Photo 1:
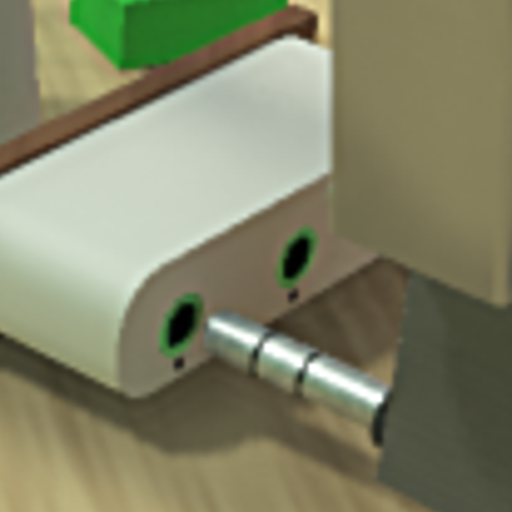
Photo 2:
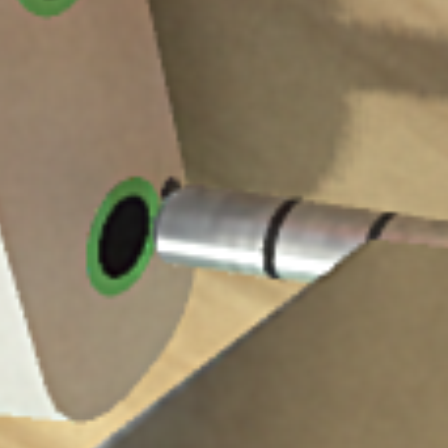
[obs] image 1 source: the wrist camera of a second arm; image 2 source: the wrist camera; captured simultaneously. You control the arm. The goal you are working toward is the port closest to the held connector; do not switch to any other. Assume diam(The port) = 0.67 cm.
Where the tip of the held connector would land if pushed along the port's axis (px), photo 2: (118, 216)
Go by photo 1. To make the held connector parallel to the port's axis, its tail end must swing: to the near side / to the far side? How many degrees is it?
Far side, 2°
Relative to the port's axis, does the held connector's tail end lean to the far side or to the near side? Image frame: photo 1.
Near side
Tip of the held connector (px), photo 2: (169, 221)
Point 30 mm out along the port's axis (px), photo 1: (361, 411)
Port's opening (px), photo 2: (124, 236)
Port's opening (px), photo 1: (181, 324)
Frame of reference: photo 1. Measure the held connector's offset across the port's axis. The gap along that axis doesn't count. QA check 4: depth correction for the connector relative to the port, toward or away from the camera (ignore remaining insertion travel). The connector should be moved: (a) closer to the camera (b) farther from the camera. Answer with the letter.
a
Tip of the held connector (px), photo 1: (213, 329)
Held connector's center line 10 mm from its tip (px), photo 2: (296, 240)
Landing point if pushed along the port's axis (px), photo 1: (190, 318)
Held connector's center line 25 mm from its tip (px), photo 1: (362, 399)
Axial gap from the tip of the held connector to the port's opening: 4 mm
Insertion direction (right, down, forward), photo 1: [-0.72, -0.41, 0.56]
